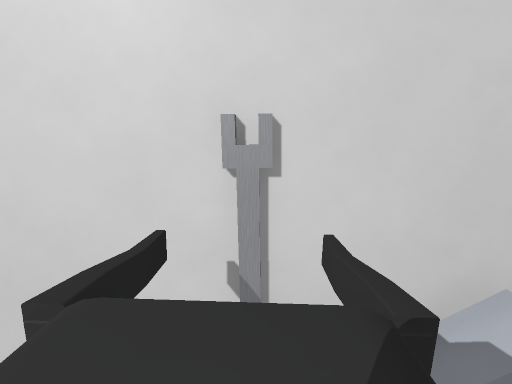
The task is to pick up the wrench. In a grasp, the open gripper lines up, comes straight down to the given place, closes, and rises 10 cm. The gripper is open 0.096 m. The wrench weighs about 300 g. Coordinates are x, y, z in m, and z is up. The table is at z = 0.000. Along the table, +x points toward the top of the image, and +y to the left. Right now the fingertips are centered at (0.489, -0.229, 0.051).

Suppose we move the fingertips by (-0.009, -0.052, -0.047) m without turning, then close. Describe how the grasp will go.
A finger hits the wrench on the way in.

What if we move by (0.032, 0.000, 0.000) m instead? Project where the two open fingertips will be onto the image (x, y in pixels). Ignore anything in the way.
(163, 195) and (324, 199)

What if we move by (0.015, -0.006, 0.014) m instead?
(167, 230) and (340, 235)

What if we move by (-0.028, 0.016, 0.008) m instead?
(138, 293) and (296, 298)

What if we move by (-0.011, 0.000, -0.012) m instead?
(173, 254) and (317, 258)
